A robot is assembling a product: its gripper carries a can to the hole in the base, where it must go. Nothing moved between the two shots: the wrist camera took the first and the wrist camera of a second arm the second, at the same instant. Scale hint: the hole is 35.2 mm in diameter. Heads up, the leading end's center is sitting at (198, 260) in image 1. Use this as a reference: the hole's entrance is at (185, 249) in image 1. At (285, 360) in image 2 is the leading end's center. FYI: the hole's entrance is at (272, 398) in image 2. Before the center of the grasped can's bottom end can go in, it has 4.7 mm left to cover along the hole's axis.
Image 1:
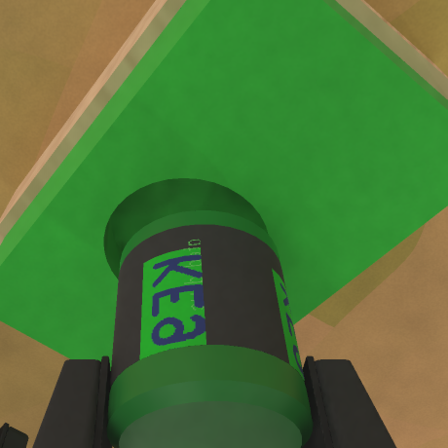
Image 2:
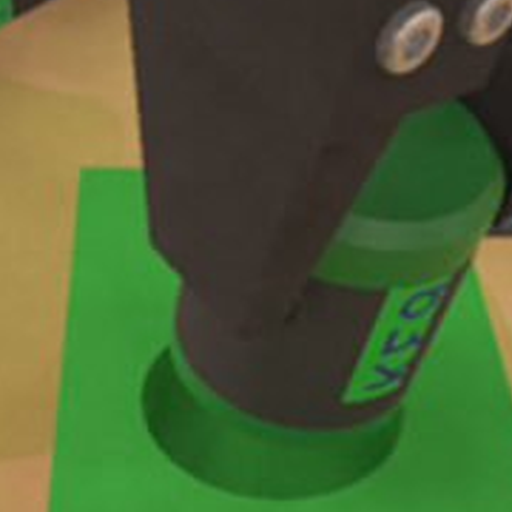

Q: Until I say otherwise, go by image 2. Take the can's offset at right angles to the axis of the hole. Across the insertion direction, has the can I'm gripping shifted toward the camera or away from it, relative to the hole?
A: It has shifted away from the camera.

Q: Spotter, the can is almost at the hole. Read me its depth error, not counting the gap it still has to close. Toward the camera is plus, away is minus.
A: -2.7 mm

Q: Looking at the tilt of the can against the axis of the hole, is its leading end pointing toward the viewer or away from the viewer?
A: Away

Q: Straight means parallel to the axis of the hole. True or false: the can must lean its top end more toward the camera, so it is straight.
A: False

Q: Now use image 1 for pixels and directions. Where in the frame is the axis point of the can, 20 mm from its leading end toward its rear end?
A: (204, 346)

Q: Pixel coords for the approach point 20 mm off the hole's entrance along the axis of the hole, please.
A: (182, 317)

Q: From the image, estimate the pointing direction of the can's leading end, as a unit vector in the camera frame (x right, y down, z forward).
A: [0.00, -0.66, 0.75]

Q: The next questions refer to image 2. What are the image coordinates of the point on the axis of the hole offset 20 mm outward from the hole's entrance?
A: (283, 283)

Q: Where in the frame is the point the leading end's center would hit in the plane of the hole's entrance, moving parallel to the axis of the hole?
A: (283, 385)

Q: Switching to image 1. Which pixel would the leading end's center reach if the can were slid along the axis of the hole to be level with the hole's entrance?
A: (199, 246)
